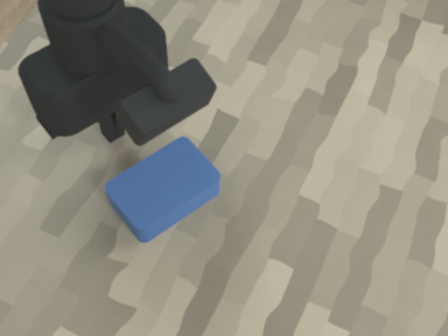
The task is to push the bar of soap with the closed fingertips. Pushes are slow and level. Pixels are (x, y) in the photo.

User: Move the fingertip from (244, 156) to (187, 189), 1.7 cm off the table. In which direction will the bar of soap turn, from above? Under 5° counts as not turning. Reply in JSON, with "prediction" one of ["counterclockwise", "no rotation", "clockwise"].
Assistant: {"prediction": "clockwise"}
